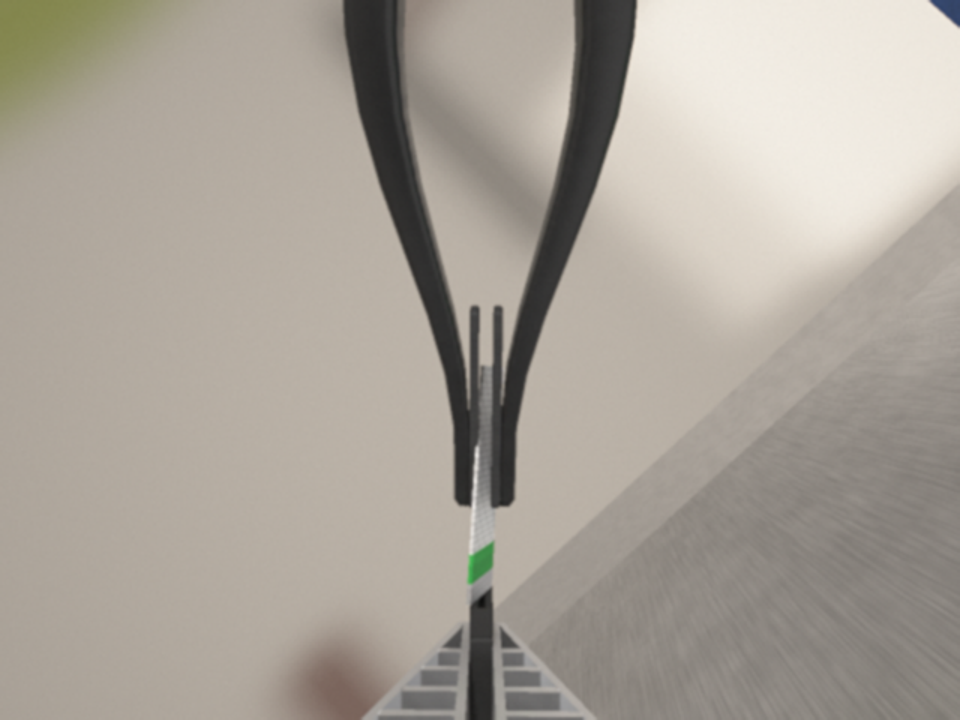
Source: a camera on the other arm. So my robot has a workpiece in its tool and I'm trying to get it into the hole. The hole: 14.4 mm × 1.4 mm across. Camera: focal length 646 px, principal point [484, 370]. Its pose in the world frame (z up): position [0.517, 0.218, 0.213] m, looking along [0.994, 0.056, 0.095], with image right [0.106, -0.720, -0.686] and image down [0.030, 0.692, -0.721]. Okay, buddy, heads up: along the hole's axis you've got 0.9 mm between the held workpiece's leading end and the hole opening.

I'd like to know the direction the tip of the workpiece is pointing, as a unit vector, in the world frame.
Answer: [-0.01, 0.73, -0.68]
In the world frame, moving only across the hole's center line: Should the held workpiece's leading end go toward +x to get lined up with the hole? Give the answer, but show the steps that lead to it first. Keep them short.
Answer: Move to the right ≈ 0.4 mm, along [0.11, -0.71, -0.69]
Move away from the viewer ≈ 1.9 mm, along [0.99, 0.08, 0.08]
x: 0.4 × 0.11 + 1.9 × 0.99 = 1.9 mm
Final answer: Yes
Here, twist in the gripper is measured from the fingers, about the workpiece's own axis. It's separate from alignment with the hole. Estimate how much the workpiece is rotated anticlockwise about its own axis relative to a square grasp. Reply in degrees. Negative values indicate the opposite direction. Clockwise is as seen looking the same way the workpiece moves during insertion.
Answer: -19
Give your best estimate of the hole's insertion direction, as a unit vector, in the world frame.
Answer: [0.00, 0.70, -0.72]
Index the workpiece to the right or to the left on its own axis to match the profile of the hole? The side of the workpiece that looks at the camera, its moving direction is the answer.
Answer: Right
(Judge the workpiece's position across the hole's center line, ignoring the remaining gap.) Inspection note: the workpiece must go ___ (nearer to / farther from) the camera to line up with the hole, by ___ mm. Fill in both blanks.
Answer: Farther from, 1.9 mm
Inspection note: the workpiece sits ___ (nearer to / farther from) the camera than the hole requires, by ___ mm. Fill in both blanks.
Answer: Nearer to, 1.9 mm
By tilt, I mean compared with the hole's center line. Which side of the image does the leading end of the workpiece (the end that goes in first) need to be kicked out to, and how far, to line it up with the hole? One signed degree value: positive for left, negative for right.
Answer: -3°
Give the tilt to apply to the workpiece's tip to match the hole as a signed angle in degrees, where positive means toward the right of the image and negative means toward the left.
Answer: +3°
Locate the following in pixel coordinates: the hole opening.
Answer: [481, 596]
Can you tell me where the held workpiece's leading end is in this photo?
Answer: [479, 594]
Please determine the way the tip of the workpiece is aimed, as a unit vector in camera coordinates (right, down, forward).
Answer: [-0.06, 1.00, -0.03]
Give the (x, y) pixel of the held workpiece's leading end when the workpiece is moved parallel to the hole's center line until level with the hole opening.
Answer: [479, 599]
